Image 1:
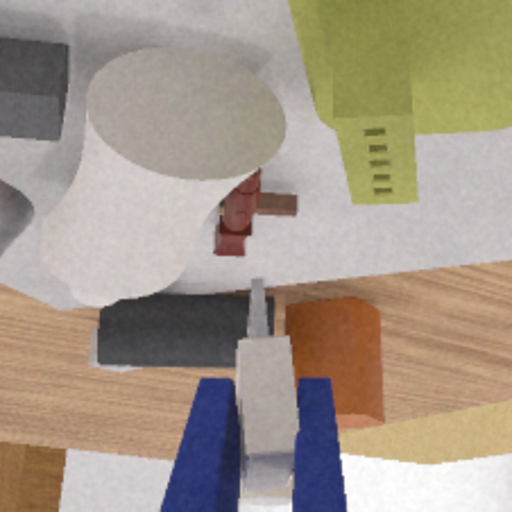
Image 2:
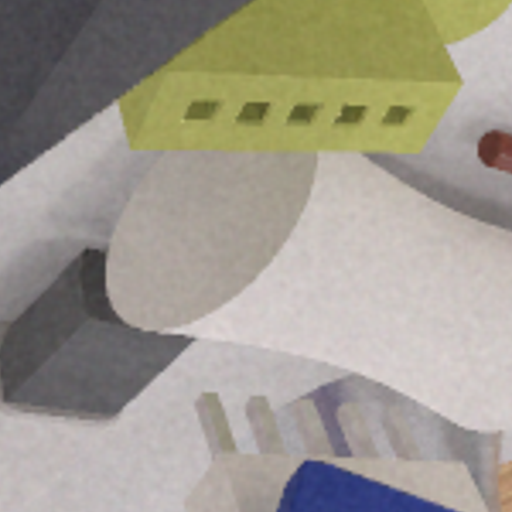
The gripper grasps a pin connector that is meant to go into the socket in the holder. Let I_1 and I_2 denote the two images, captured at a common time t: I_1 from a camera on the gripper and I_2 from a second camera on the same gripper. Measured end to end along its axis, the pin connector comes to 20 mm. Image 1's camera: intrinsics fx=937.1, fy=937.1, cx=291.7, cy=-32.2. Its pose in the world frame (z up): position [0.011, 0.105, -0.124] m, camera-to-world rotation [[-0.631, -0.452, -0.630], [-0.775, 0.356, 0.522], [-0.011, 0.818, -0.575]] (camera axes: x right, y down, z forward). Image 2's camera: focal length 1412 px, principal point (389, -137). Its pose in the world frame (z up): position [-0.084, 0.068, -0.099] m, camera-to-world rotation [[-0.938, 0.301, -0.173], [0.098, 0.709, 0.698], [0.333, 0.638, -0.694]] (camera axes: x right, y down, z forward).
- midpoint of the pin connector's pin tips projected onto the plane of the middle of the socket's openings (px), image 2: (246, 233)
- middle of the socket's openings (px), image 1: (379, 164)
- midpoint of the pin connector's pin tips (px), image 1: (254, 305)
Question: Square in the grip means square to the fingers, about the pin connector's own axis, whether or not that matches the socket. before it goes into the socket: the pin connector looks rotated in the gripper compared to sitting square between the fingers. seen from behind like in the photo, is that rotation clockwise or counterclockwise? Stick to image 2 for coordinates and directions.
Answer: clockwise
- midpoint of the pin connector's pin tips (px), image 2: (301, 404)
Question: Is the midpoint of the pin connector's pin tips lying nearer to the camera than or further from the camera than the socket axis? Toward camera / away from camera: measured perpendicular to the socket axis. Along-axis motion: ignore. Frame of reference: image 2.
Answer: further
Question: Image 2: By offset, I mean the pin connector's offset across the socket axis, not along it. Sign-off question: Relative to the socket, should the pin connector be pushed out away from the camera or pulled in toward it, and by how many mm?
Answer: In toward the camera, 15.1 mm
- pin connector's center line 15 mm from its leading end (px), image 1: (265, 428)
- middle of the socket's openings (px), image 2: (303, 115)
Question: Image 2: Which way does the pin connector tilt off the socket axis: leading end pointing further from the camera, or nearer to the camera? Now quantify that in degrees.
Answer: 6 degrees further
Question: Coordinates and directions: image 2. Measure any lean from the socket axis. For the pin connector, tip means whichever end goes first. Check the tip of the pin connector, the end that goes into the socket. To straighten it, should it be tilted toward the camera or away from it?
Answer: Toward the camera
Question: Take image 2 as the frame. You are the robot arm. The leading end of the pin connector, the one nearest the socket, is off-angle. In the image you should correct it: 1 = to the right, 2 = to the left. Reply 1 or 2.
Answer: 1
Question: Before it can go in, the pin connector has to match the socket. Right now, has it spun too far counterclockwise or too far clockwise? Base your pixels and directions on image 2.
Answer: clockwise
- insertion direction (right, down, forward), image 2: [-0.33, -0.64, 0.69]
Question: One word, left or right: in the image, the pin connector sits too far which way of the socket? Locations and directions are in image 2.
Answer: left
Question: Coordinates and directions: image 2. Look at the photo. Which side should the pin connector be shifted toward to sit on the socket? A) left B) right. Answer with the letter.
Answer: B
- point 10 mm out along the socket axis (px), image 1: (383, 234)
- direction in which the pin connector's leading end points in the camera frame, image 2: [-0.37, -0.54, 0.76]
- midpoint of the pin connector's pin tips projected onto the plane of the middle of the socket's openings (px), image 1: (259, 172)
